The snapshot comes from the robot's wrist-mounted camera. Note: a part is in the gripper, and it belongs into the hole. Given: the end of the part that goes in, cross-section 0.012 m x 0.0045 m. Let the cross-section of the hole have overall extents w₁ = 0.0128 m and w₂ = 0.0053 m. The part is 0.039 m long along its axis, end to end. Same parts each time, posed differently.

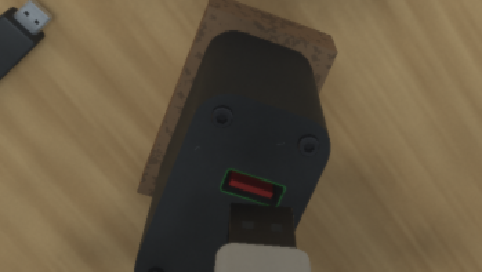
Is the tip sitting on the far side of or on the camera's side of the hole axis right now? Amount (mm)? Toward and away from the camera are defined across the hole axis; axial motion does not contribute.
2 mm to the camera's side
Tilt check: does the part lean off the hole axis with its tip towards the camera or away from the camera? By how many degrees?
0 degrees
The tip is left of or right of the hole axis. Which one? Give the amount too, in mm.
1 mm right
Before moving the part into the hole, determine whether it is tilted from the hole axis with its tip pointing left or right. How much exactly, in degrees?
0 degrees
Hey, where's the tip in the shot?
(260, 214)
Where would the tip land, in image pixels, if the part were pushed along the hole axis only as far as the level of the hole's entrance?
(259, 178)

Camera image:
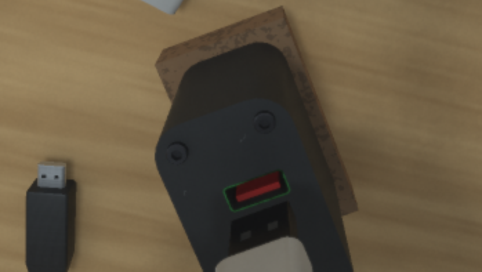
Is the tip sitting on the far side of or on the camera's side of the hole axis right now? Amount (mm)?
1 mm to the far side
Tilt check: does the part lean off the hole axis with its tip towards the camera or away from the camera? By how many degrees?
0 degrees
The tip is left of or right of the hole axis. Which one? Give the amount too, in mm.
1 mm right
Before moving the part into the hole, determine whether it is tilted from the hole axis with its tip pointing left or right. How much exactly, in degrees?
0 degrees
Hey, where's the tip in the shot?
(263, 219)
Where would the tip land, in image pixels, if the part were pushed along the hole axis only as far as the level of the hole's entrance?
(263, 193)

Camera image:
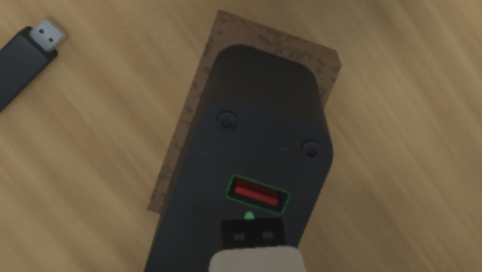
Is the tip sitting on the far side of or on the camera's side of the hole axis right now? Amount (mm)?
1 mm to the camera's side
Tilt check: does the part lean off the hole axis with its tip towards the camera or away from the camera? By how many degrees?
6 degrees away
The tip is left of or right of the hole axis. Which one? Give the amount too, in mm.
1 mm left
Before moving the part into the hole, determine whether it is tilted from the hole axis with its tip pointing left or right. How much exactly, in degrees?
5 degrees left
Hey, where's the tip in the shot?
(251, 229)
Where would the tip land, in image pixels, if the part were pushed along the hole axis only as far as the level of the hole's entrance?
(252, 190)

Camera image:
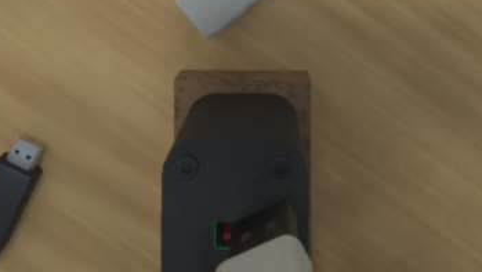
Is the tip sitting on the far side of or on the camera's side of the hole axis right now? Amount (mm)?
6 mm to the camera's side
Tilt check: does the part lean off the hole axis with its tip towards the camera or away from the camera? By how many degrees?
9 degrees towards
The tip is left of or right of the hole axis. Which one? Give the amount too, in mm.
3 mm right
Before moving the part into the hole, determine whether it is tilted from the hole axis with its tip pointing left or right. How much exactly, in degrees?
1 degree left
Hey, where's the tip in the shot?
(263, 219)
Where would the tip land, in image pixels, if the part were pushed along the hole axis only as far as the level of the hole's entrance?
(263, 203)

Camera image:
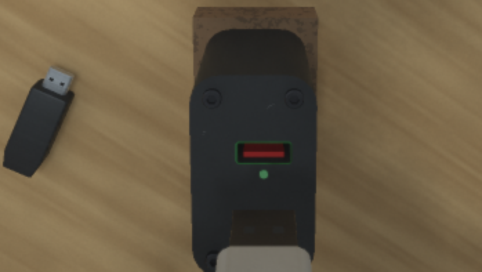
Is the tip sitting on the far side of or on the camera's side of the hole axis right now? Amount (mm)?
0 mm
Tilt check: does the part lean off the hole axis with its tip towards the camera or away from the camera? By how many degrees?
0 degrees
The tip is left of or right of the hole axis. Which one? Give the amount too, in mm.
0 mm
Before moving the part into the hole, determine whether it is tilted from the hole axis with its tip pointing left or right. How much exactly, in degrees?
0 degrees
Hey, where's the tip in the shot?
(263, 219)
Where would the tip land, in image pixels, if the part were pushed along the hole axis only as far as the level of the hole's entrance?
(263, 152)

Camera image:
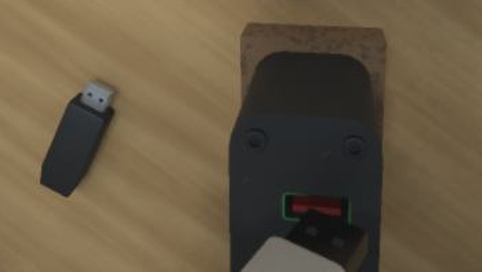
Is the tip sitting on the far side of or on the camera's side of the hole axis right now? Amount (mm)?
0 mm
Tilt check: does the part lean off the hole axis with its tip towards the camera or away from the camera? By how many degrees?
1 degree towards
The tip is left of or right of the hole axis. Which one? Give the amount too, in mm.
4 mm right
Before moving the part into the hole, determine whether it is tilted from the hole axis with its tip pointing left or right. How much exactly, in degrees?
25 degrees right
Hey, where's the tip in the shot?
(338, 228)
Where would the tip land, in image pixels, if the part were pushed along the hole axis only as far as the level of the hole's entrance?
(337, 211)
